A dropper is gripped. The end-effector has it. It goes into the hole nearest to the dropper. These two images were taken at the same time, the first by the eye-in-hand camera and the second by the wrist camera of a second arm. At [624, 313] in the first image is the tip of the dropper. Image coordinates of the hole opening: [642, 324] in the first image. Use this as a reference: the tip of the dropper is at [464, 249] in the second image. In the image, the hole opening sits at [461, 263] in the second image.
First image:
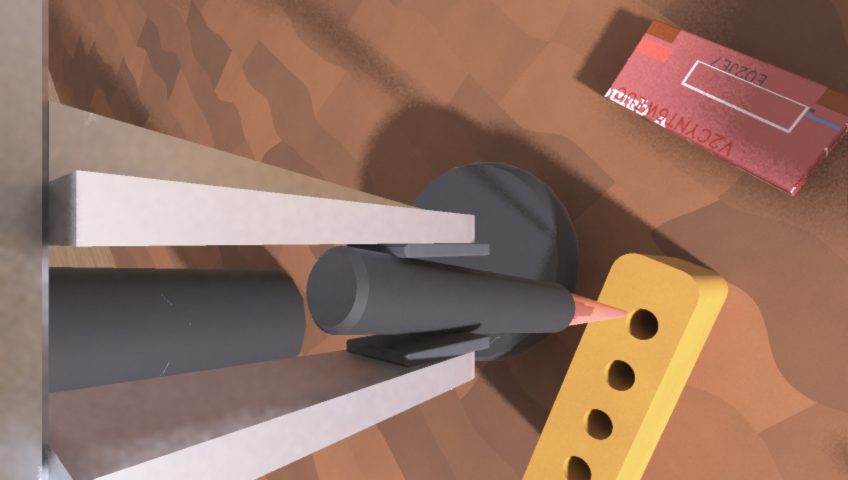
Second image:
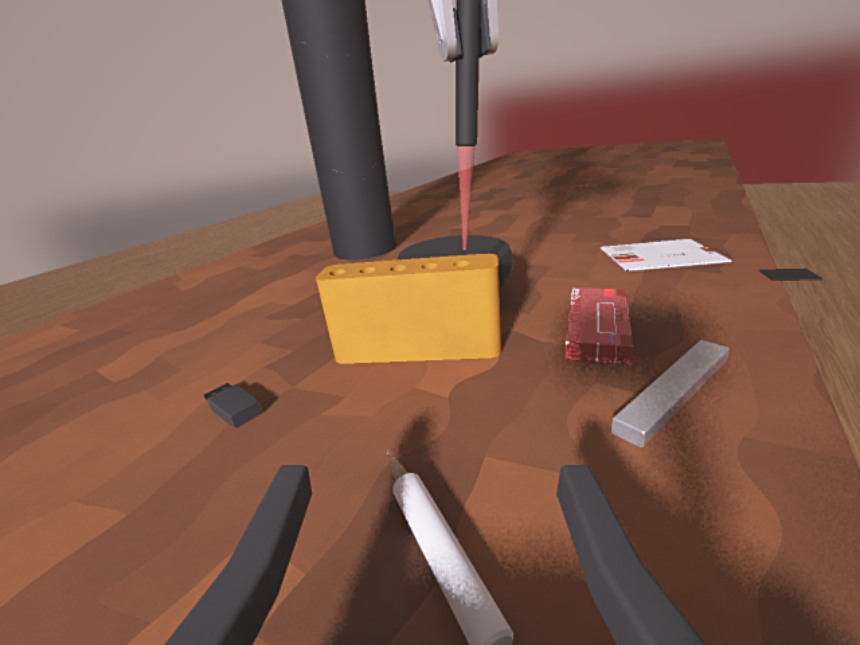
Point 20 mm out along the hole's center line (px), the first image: [621, 329]
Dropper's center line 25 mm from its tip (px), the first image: [597, 311]
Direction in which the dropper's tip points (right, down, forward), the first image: [0.61, 0.14, 0.78]
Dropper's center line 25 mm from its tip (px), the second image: [465, 204]
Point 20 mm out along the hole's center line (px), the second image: [459, 228]
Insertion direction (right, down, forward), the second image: [0.11, 0.89, 0.44]
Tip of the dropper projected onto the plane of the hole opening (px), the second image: [465, 261]
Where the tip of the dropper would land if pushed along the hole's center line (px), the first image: [631, 312]

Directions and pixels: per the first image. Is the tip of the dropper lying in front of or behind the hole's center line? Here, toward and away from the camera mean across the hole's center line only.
Behind

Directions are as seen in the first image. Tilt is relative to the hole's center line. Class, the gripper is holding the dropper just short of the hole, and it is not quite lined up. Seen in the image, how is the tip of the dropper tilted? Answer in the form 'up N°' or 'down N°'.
down 4°

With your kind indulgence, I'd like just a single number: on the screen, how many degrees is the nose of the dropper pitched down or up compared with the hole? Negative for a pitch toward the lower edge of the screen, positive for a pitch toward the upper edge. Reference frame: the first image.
-4°

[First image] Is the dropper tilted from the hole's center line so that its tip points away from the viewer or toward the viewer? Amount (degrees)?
2° away

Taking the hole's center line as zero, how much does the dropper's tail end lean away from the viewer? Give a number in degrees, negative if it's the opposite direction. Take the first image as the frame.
-2

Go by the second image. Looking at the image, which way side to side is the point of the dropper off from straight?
Left

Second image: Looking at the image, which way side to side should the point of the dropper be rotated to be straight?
Right
